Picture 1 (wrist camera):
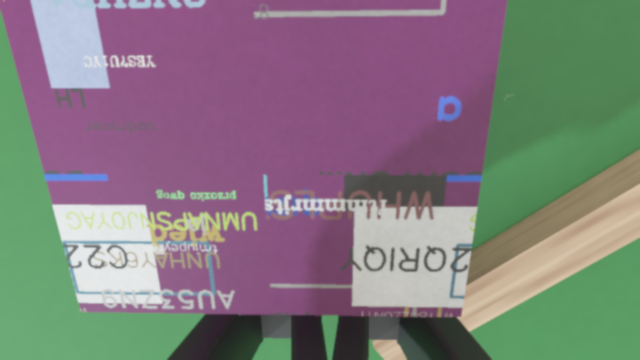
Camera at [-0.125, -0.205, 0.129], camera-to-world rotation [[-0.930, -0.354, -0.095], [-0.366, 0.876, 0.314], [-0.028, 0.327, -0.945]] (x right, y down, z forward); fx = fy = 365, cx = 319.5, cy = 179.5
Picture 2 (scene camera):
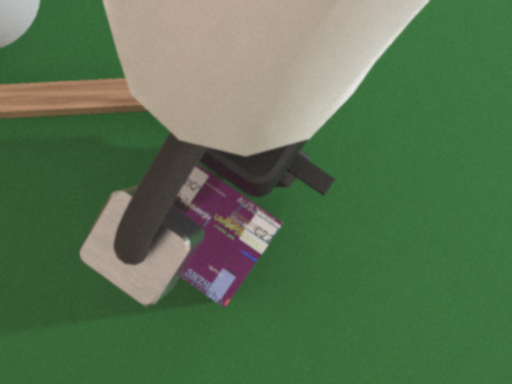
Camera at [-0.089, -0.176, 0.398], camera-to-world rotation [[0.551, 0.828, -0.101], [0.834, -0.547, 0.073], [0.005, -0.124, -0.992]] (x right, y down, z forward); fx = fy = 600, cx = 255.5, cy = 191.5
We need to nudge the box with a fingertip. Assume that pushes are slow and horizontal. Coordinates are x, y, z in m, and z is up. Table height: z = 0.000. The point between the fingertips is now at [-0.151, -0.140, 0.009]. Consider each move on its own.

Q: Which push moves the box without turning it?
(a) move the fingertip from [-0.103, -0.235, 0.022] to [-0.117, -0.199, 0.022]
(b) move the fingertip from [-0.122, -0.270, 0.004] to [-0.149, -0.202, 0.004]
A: (a)

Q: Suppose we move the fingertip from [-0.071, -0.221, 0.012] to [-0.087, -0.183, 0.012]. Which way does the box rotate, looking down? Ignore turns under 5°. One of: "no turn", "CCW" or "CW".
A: CCW
